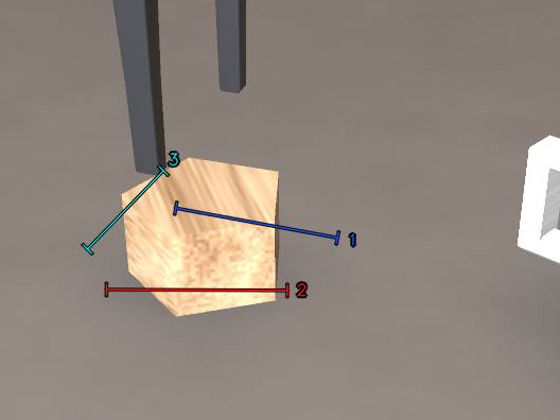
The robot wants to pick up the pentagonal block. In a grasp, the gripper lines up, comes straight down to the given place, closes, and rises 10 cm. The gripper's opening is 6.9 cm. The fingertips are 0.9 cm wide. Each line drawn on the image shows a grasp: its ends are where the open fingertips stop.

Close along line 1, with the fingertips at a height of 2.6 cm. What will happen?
A finger hits the pentagonal block on the way in.
